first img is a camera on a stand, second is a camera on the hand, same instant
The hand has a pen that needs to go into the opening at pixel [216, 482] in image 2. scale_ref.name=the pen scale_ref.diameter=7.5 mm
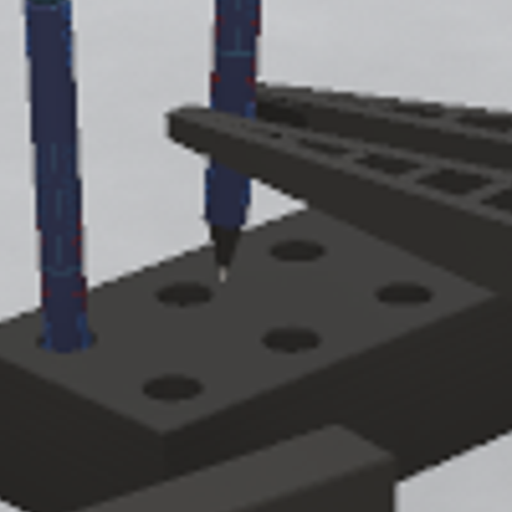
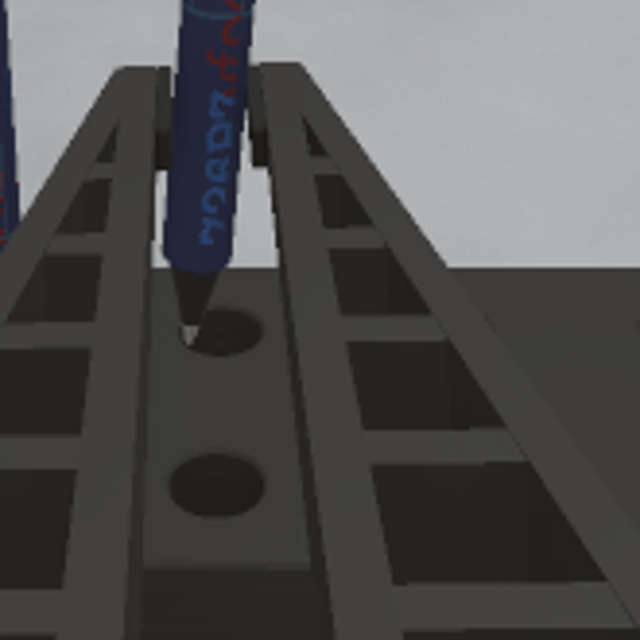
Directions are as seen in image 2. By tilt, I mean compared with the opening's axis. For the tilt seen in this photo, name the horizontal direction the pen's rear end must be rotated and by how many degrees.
Left, 6°
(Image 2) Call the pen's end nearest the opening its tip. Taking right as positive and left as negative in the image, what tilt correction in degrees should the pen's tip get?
6°
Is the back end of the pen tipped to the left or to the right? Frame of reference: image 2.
right
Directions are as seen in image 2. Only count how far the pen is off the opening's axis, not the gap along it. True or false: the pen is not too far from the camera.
False
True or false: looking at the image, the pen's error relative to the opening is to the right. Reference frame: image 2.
False
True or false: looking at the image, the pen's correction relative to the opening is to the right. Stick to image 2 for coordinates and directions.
True
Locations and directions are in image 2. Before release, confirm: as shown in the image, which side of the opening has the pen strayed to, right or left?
Left
